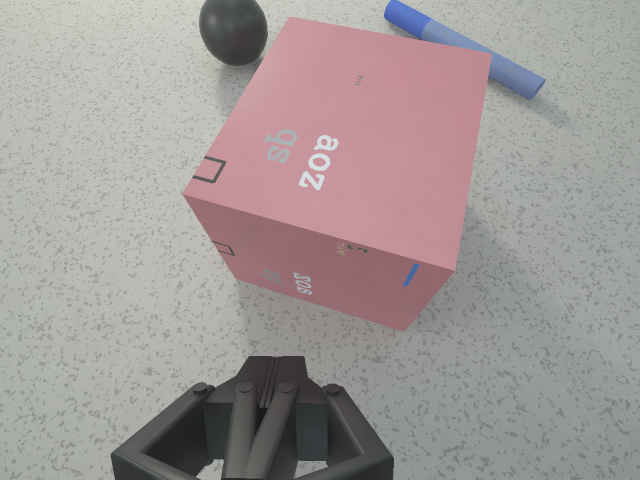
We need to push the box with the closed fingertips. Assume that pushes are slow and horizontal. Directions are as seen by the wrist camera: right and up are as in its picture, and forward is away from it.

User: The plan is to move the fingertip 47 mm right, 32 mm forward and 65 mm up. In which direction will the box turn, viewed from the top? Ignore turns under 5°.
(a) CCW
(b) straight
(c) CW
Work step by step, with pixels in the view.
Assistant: The push goes from (277, 381) to (380, 222).
In the view, it goes mostly up.
The center of mass is at (348, 179).
The push's line passes right of the center of mass.
Pushing up, right of the center of mass, turns it counterclockwise.
Answer: a

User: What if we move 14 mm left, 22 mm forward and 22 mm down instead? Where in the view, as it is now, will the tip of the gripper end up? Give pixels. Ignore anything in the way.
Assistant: (253, 410)

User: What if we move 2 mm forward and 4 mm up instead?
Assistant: (277, 369)

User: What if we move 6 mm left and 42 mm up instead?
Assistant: (263, 276)

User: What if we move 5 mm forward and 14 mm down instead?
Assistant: (278, 410)
